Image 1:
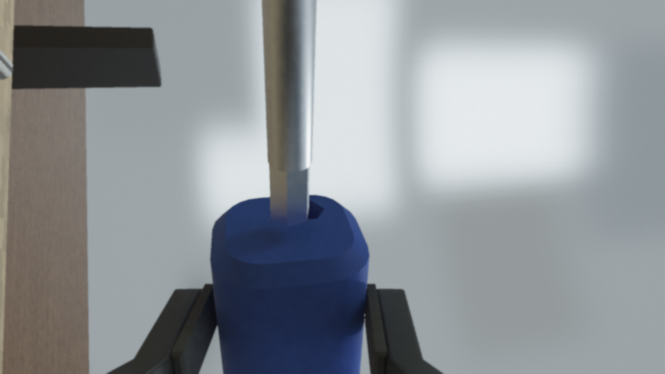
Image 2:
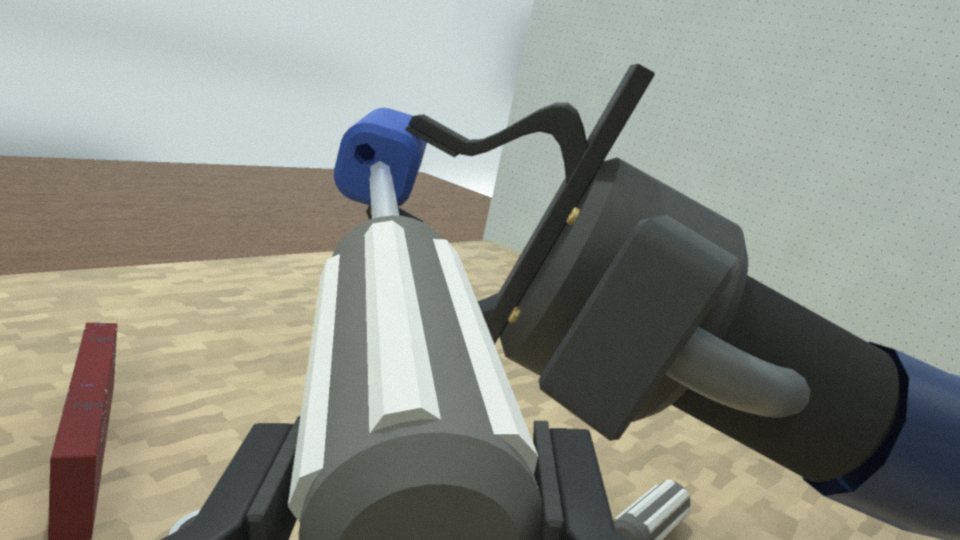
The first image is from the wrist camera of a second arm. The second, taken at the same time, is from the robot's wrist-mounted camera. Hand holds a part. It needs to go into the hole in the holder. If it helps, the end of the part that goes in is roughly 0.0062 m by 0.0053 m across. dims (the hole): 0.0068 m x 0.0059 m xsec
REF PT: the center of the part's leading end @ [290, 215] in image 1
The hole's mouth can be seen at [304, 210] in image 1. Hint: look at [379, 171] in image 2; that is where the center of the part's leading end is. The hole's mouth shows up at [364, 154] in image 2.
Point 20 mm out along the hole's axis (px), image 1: [304, 91]
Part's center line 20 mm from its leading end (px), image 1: [289, 92]
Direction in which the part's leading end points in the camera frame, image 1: [-0.05, 0.80, 0.59]
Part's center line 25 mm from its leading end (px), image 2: [382, 193]
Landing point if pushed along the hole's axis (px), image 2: [381, 169]
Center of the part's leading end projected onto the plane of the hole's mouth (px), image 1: [290, 230]

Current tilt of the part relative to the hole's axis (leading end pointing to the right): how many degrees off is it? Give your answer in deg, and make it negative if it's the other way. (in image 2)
-8

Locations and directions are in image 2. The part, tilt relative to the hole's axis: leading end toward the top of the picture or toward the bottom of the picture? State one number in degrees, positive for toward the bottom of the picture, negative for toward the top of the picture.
-3

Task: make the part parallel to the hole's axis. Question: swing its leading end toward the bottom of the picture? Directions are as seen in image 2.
Yes

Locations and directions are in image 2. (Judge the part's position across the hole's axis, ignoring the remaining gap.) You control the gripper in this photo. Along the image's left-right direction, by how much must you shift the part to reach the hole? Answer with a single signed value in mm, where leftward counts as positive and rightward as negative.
+4.6 mm

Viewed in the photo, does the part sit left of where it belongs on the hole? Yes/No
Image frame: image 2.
No

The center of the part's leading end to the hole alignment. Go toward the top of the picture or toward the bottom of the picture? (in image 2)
Up

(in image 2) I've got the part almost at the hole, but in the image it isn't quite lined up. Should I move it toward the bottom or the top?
top

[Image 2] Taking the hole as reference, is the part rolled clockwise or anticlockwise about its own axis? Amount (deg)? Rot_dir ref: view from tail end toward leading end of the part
16° anticlockwise

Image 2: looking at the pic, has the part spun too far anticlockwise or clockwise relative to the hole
anticlockwise

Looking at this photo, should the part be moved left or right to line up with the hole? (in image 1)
It should be moved right.

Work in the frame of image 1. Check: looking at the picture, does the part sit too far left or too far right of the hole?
Too far left

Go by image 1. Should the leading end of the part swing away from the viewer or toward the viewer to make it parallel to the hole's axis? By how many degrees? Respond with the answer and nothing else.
9° toward

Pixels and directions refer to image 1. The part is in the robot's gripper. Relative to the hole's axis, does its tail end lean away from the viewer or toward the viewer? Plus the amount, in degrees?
9° toward

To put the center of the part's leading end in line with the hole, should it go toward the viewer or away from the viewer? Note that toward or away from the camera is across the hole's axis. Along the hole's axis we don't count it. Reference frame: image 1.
Away

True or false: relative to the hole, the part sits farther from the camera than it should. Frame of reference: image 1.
False
